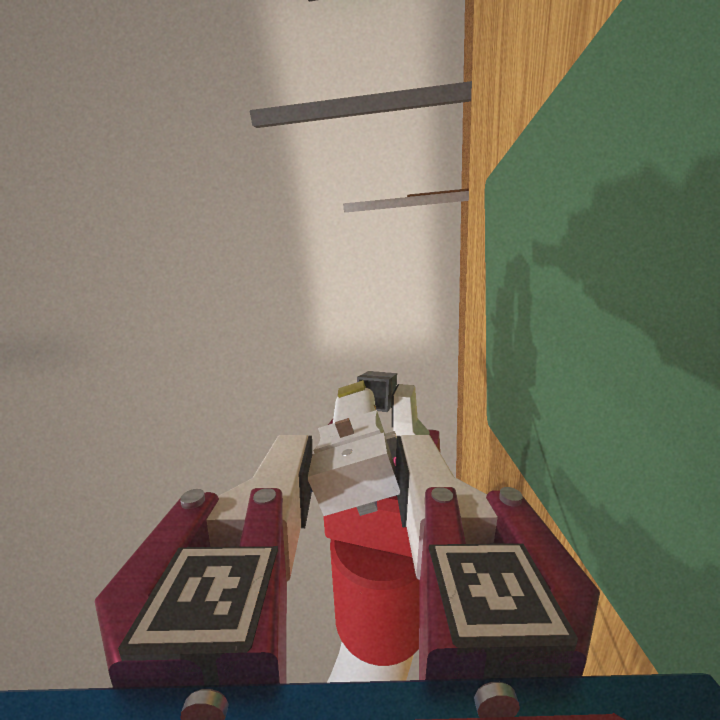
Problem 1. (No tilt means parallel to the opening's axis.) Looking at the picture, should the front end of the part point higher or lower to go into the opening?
lower
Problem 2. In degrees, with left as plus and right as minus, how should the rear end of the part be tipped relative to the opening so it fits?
+17°
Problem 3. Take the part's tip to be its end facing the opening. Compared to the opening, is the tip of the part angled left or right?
Left.
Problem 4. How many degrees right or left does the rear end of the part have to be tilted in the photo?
17° left.
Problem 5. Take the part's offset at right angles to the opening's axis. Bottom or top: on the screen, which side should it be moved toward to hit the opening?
bottom
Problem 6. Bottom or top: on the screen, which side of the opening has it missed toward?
top
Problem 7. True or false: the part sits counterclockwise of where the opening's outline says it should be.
True.
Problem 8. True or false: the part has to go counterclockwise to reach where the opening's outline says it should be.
False.
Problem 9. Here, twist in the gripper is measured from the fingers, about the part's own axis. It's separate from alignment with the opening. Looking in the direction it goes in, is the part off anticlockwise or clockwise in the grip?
anticlockwise
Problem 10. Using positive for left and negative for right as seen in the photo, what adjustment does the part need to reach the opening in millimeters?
-1.8 mm
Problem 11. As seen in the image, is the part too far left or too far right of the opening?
Too far left
